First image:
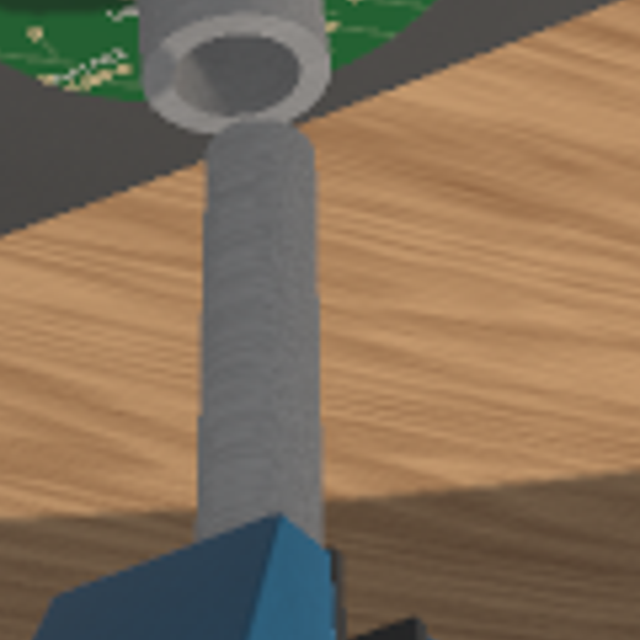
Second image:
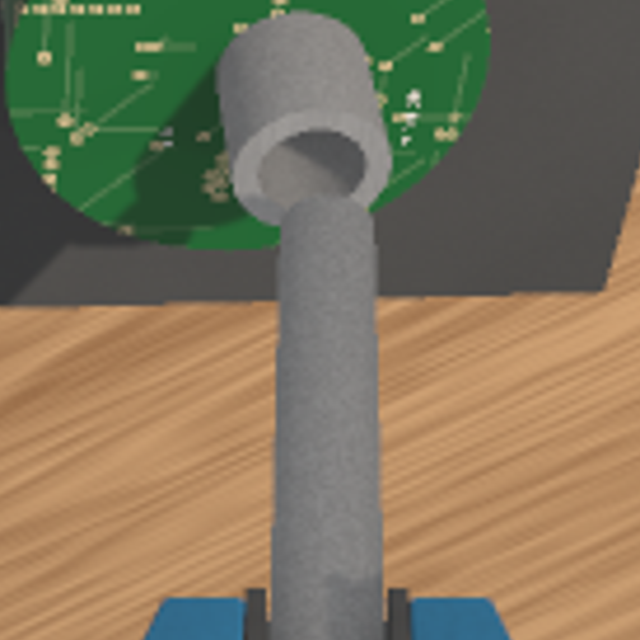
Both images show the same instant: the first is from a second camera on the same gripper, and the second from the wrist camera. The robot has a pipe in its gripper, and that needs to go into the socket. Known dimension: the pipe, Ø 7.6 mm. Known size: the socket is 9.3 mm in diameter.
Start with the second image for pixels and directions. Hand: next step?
Tilt the pipe's rear end 9° right, pivoting on its tip. Shift the pipe 0.0012 m farther from the camera. Then push it straight in.
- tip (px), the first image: (260, 157)
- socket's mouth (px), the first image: (236, 76)
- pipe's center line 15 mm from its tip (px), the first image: (260, 323)
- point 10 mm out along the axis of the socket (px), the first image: (248, 187)
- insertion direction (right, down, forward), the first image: [-0.09, -0.69, 0.72]
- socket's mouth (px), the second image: (312, 171)
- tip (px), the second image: (327, 228)
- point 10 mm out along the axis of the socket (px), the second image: (330, 257)
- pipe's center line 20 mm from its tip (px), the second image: (327, 430)
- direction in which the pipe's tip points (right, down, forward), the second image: [0.00, -0.60, 0.80]
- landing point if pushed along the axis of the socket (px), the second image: (312, 160)
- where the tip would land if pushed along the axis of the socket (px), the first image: (250, 69)
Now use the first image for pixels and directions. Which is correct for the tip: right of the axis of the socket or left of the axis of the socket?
right
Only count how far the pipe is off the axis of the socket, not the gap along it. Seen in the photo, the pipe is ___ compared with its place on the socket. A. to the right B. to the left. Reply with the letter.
A
